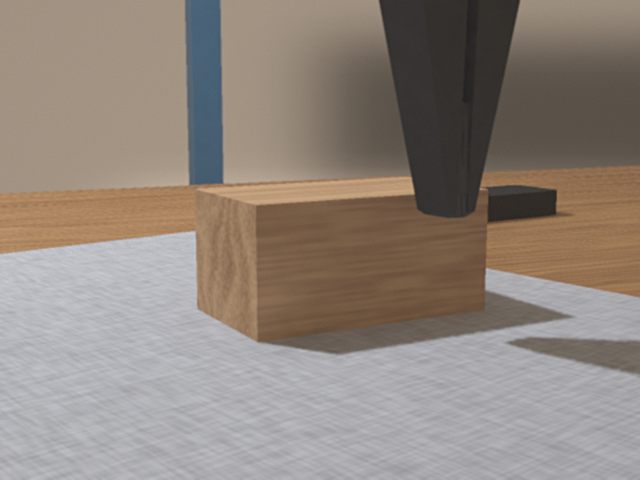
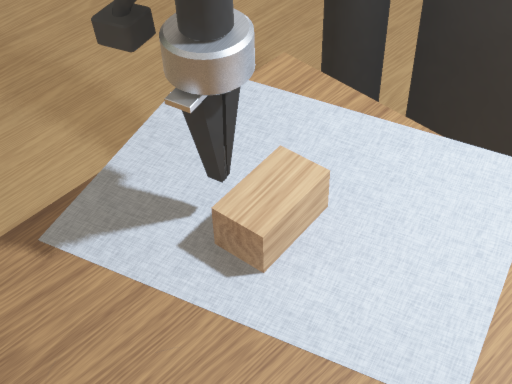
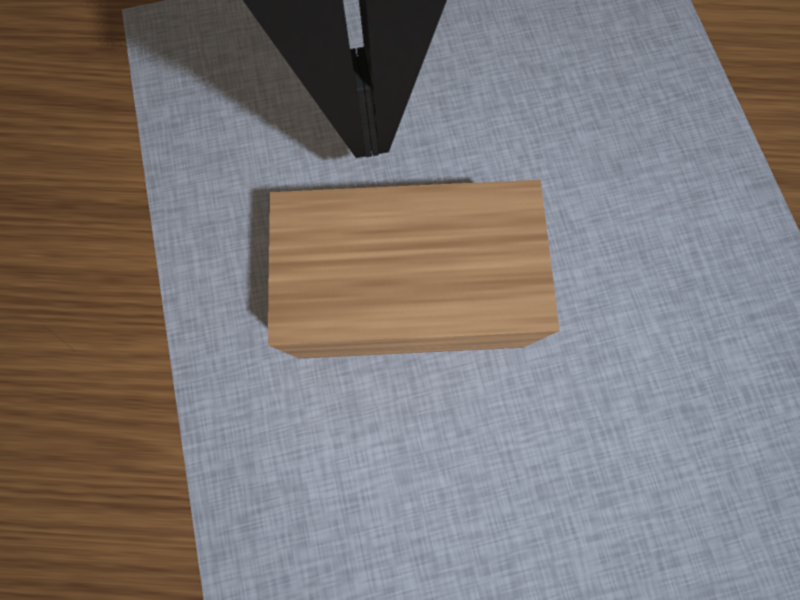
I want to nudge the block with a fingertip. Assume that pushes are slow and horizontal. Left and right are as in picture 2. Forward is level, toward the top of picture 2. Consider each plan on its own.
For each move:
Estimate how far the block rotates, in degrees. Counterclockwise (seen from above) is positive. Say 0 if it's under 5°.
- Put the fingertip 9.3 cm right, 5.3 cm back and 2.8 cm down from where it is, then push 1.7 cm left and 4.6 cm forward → 24
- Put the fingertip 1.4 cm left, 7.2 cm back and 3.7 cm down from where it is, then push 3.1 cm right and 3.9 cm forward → -8
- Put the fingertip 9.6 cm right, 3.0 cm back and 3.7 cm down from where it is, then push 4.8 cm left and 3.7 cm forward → 39
